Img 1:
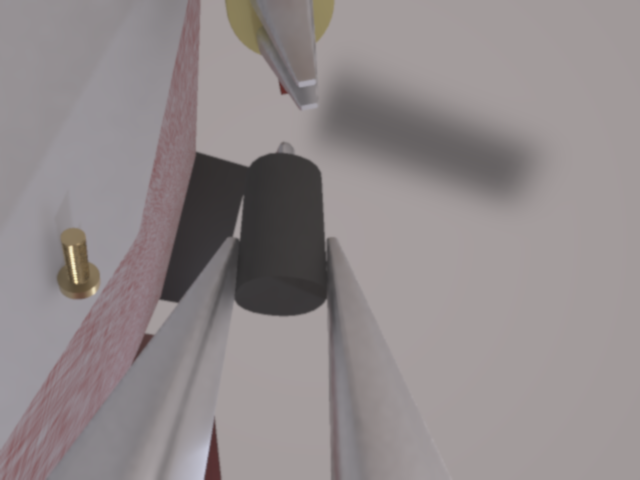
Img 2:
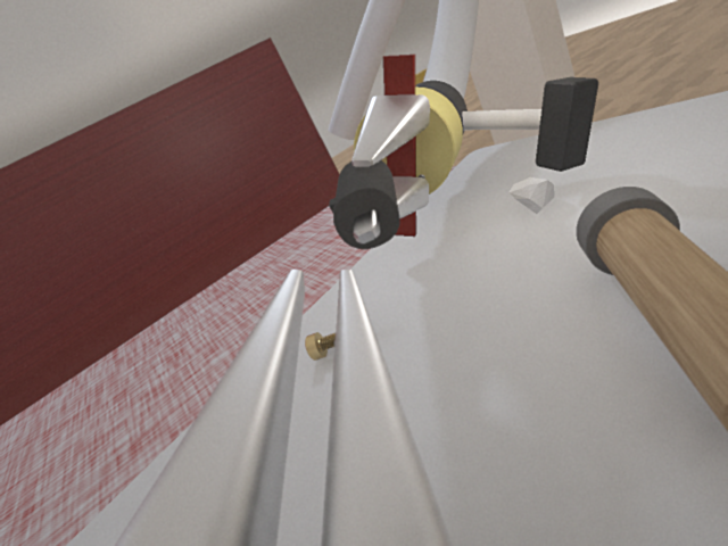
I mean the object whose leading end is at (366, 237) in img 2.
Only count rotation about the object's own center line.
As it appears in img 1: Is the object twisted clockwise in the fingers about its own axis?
Yes

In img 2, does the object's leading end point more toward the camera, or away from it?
Toward
